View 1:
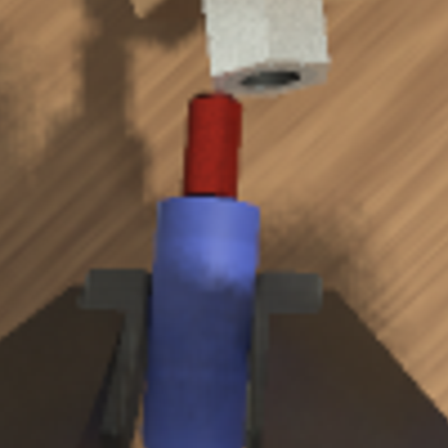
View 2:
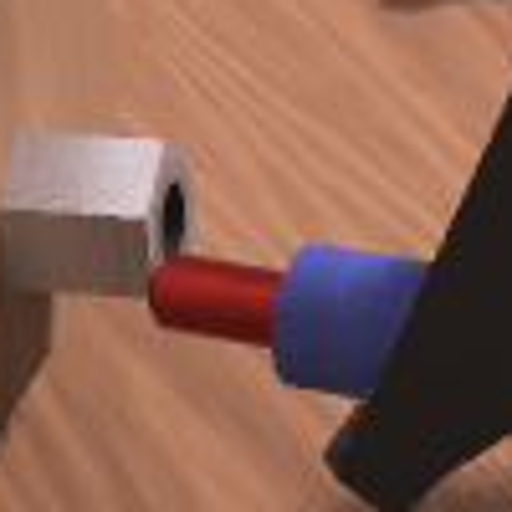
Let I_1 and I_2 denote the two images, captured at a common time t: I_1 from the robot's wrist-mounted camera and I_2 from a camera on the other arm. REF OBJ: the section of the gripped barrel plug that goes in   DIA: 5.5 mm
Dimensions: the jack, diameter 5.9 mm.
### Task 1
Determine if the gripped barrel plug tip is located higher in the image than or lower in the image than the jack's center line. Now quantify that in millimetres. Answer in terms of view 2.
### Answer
4.7 mm lower

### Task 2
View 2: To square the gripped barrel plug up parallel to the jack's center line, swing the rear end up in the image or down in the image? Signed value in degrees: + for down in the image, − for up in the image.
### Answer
-5

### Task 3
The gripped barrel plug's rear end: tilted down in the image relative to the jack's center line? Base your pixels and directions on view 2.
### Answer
Yes

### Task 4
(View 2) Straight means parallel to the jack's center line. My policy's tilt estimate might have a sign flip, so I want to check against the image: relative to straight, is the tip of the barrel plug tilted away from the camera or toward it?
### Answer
The tip is tilted away from the camera.

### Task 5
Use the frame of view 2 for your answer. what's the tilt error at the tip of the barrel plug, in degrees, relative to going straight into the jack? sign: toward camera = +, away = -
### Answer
-8°

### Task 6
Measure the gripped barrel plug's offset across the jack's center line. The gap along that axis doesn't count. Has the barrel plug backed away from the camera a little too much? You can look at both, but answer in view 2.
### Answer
No

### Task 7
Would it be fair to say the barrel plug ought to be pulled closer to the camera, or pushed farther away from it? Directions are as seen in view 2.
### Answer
pushed

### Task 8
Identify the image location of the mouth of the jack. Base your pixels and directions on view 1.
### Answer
[270, 79]

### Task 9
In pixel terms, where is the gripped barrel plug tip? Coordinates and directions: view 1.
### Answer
[216, 96]

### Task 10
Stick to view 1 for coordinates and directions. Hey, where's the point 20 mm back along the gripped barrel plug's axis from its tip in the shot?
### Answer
[202, 298]

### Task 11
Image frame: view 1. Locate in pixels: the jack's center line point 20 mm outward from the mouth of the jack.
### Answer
[292, 282]

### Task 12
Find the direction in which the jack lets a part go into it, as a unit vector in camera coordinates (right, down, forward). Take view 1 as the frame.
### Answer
[-0.10, -0.99, 0.11]

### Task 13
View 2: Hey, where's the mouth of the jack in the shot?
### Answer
[172, 222]

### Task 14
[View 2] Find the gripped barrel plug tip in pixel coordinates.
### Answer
[159, 288]

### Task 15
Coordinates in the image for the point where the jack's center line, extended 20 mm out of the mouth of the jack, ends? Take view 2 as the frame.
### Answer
[445, 240]

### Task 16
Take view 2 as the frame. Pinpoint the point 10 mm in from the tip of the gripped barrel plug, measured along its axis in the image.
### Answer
[288, 312]

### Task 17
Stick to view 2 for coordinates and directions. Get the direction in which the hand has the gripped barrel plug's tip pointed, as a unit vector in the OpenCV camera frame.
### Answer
[-0.91, -0.21, 0.37]

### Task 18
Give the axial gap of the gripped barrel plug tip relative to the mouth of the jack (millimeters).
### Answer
0.5

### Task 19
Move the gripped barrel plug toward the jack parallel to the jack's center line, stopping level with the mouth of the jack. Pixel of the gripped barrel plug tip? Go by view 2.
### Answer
[153, 288]

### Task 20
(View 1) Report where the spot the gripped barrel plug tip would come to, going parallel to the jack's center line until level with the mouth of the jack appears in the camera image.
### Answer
[215, 91]

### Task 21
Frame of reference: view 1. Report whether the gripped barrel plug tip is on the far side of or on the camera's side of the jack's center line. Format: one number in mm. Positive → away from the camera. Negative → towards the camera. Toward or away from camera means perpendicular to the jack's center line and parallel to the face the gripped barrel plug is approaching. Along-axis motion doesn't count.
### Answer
+2.4
